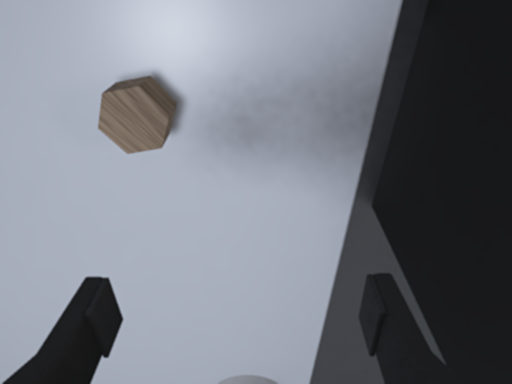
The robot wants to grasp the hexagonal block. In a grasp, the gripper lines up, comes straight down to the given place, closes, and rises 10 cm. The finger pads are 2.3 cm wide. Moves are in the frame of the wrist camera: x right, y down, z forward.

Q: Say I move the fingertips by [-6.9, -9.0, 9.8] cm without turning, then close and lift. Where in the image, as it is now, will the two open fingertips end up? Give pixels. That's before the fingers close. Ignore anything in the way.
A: [71, 116] and [211, 113]

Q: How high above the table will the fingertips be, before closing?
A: 0.9 cm

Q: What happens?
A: It's held firmly, and lifts cleanly.
